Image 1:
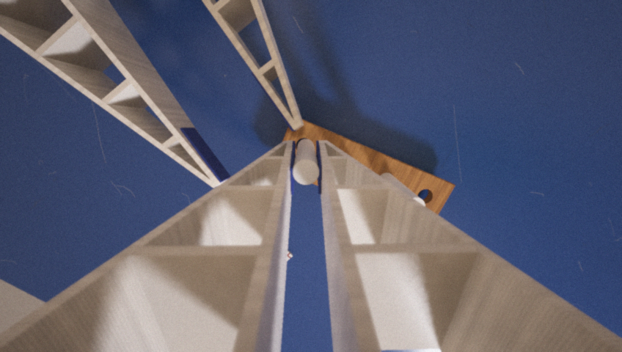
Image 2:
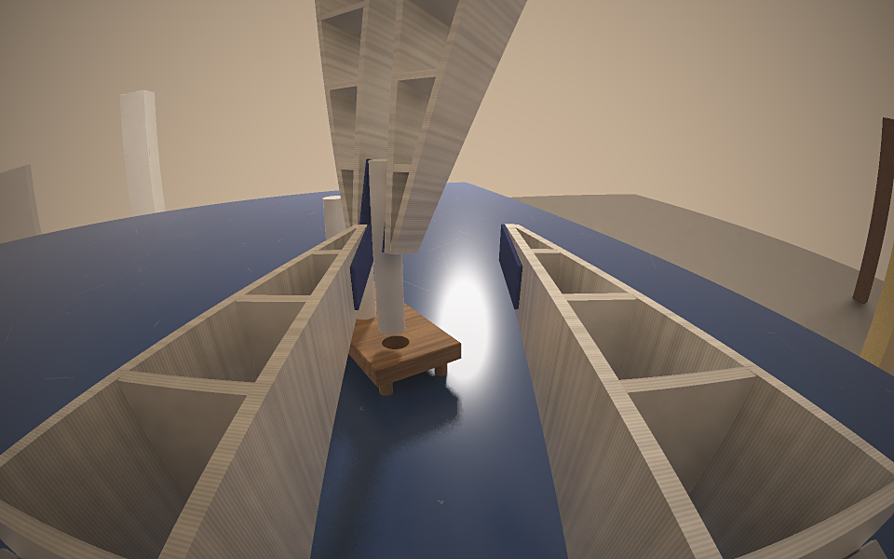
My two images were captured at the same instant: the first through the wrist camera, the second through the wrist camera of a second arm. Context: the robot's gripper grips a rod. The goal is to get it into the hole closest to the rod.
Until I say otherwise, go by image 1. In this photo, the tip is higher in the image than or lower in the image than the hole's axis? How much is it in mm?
0 mm
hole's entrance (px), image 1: x=304, y=146
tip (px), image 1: x=305, y=147
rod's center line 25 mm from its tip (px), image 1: x=305, y=154
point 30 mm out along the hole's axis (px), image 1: x=303, y=155
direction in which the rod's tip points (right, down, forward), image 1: [-0.02, -0.26, 0.96]
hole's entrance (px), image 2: x=395, y=342
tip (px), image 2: x=391, y=328
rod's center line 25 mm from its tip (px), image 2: x=388, y=263
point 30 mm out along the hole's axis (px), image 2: x=391, y=265
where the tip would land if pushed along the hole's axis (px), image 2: x=392, y=341
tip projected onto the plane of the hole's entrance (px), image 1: x=305, y=145
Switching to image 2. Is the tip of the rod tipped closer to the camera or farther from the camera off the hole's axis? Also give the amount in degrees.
0°
